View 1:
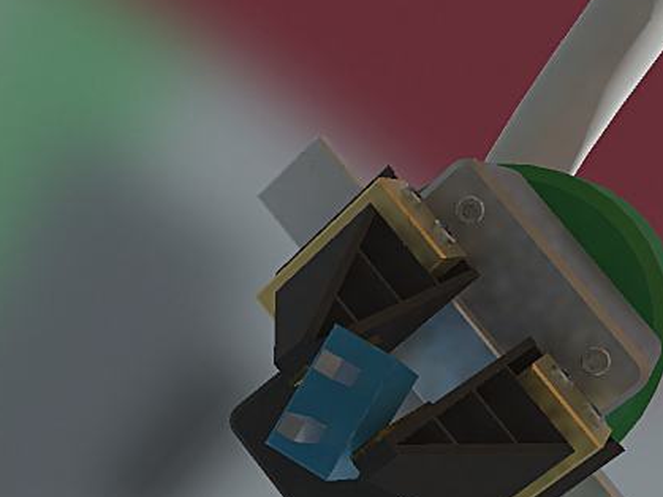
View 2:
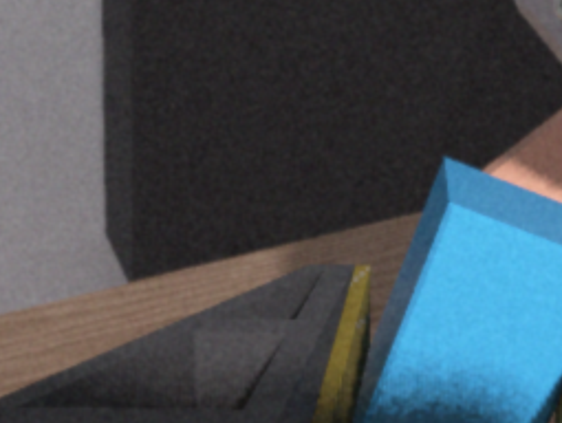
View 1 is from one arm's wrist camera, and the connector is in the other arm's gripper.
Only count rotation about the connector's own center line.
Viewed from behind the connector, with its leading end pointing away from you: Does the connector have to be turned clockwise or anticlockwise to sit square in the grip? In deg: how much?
20 degrees anticlockwise
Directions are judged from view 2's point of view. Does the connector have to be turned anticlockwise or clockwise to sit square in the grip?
Anticlockwise
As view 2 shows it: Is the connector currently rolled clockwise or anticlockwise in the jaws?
Clockwise
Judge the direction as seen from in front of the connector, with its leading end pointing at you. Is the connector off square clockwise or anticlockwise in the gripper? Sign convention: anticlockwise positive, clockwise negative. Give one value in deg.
20
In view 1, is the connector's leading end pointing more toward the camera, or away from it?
Toward
